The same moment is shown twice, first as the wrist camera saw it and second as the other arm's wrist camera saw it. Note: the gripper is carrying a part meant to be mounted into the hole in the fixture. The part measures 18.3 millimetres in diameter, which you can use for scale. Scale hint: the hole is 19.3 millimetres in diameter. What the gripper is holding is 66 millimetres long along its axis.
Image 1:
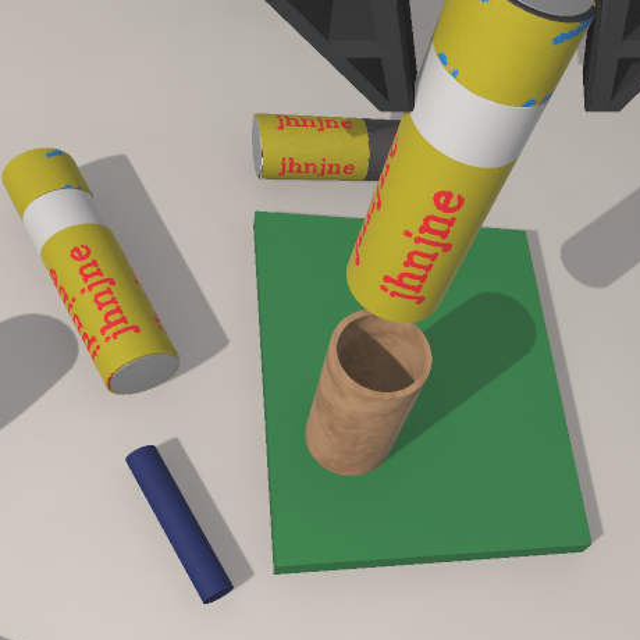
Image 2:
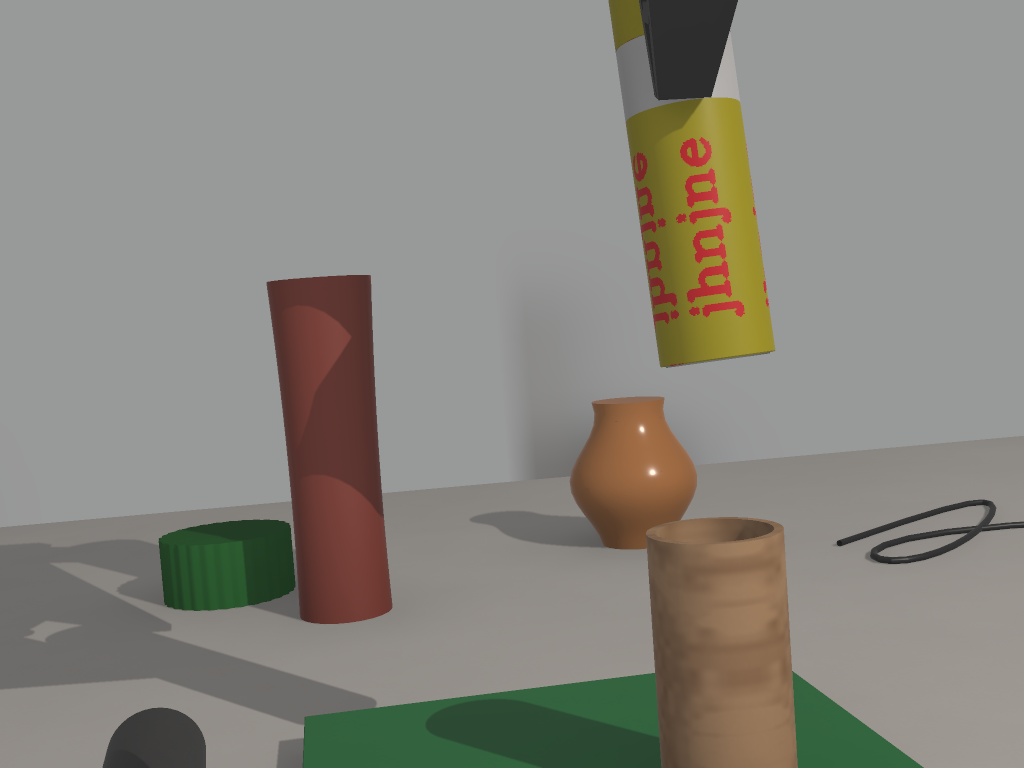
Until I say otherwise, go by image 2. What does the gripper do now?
Tilt the part's top 4° to the right and 3° nearer to the camera, pivoting on its tip. Move the part 0.0022 m to the left and 0.0027 m further from the camera. Then push it straight in.
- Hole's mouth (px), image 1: [381, 352]
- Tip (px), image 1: [394, 283]
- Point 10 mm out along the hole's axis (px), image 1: [391, 328]
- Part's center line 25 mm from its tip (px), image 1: [436, 190]
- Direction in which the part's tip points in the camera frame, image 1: [-0.37, 0.48, 0.80]
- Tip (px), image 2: [717, 360]
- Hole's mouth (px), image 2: [714, 530]
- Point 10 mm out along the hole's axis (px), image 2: [710, 469]
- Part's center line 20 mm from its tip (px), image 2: [699, 236]
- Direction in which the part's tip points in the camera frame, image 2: [0.14, 0.99, 0.00]
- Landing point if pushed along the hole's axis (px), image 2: [728, 532]
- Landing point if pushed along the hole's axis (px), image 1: [367, 357]

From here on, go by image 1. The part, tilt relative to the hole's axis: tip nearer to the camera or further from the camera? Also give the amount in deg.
5° nearer

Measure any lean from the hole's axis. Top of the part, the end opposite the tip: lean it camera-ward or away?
Camera-ward
